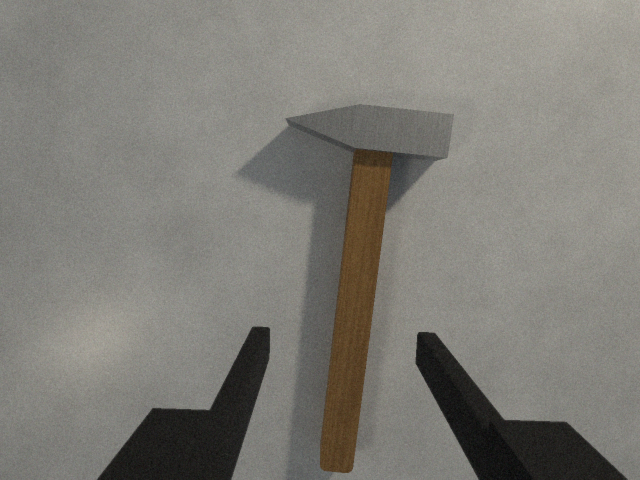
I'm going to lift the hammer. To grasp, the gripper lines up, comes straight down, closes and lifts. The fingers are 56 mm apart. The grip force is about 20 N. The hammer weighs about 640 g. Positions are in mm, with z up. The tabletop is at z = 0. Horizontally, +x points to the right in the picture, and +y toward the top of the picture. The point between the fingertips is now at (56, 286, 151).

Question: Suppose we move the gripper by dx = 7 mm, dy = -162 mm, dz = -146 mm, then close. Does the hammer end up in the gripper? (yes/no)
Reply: no

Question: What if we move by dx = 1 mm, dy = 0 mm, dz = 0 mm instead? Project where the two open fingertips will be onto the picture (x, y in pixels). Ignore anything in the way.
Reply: (271, 342) and (417, 347)

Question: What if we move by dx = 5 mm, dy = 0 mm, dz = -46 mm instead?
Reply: (292, 307) and (403, 310)
